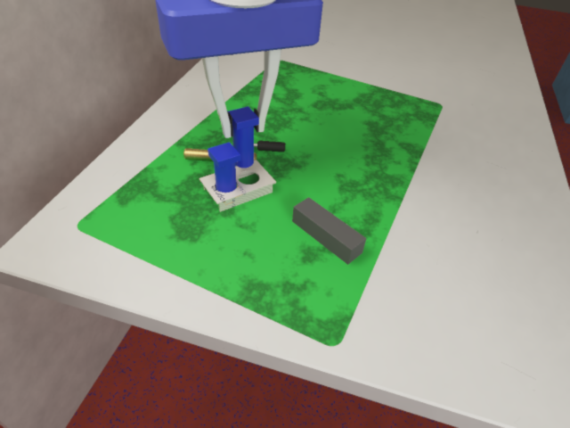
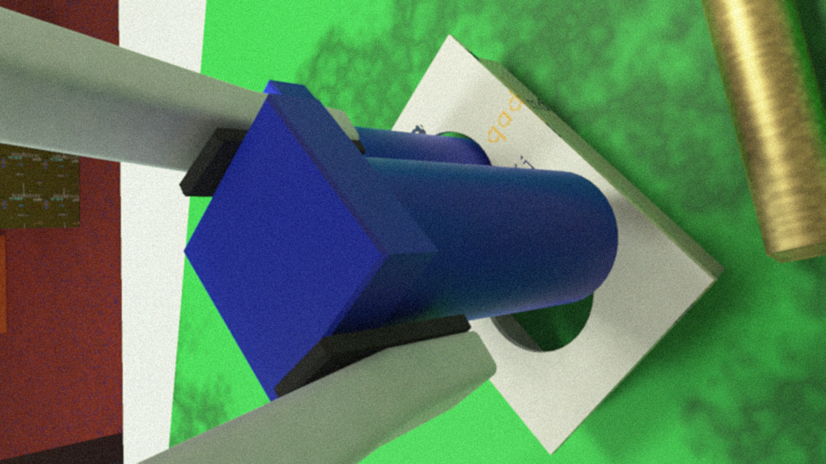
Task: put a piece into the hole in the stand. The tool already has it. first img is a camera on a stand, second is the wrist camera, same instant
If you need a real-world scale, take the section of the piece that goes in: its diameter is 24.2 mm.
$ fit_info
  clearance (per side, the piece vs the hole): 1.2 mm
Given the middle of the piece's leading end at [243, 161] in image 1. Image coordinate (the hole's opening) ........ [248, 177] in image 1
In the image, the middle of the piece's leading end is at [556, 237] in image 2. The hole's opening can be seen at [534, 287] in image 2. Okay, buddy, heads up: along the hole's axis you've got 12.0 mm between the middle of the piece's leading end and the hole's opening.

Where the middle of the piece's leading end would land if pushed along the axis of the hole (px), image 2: [589, 235]

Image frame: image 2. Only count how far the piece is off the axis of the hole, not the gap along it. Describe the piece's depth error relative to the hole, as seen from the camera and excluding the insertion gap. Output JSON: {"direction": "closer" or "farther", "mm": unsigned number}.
{"direction": "closer", "mm": 13.5}

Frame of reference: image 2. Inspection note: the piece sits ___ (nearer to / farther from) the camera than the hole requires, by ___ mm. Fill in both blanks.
Nearer to, 13.5 mm
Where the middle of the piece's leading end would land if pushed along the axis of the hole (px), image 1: [243, 169]
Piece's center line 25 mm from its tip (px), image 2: [474, 241]

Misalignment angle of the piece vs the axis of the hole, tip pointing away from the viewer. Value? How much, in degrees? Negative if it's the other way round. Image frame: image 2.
0
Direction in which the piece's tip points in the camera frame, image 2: [0.66, -0.02, 0.75]
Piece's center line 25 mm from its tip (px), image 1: [243, 144]
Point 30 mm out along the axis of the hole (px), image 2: [442, 300]
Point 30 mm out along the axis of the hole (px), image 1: [248, 157]

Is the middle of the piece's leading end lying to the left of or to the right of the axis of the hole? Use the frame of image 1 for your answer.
Left

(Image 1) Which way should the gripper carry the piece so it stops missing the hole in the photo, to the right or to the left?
It should carry it to the right.
